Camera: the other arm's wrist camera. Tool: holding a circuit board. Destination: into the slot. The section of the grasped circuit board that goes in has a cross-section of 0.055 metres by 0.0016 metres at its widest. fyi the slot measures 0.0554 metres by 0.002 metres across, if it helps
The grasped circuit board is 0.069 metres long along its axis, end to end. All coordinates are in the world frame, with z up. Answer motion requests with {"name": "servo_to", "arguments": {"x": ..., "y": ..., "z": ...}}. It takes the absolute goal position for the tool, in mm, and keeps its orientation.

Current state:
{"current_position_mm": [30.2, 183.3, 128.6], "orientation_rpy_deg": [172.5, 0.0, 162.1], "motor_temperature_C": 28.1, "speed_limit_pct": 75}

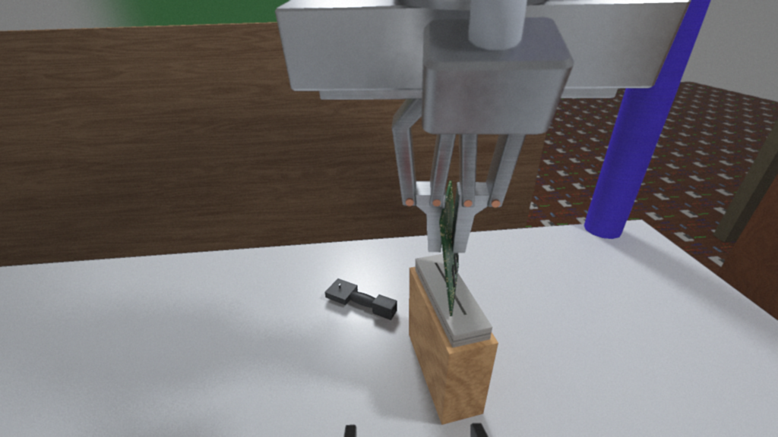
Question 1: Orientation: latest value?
[172.5, 0.0, 162.1]

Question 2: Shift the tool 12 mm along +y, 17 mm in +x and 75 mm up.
{"name": "servo_to", "arguments": {"x": 47.2, "y": 195.3, "z": 203.6}}
